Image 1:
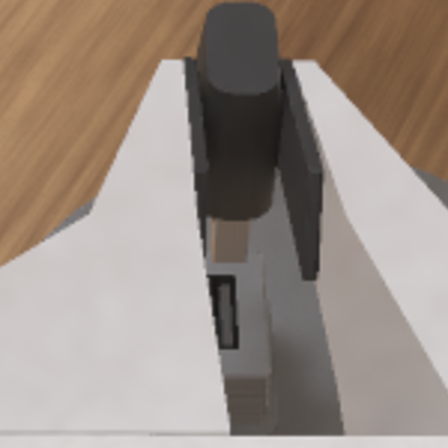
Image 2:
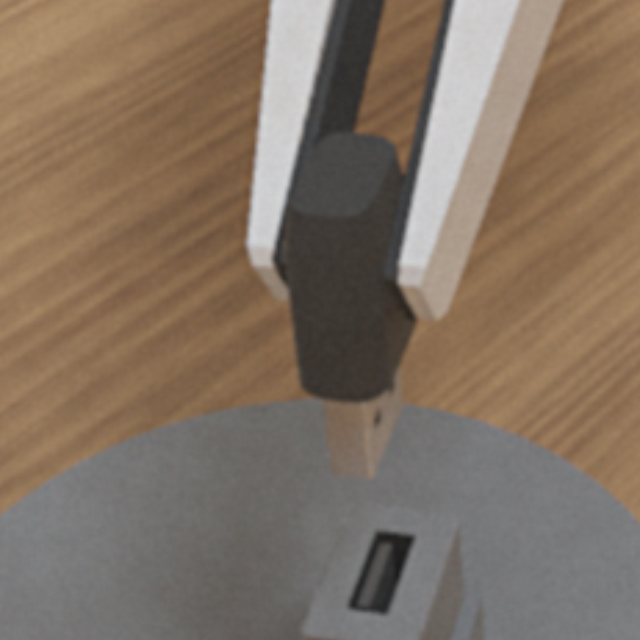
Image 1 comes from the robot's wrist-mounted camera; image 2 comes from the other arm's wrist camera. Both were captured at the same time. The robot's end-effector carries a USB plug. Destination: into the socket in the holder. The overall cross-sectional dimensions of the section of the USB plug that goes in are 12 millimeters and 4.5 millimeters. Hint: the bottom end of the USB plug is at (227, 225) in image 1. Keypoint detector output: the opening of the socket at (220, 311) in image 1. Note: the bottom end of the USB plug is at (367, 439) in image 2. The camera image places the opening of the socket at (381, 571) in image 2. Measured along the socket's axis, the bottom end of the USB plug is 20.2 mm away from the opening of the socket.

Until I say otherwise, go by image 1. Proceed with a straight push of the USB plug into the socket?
Yes. It's lined up and straight, so push it straight in.
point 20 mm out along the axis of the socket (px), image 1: (227, 226)
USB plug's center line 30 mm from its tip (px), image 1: (240, 72)
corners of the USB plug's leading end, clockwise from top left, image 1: (209, 188), (243, 188), (247, 264), (211, 264)
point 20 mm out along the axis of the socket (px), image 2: (367, 440)
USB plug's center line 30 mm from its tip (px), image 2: (346, 210)
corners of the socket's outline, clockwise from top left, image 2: (376, 529), (416, 535), (387, 615), (345, 609)
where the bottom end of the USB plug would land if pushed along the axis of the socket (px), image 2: (381, 571)
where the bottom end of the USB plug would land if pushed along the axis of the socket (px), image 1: (220, 311)
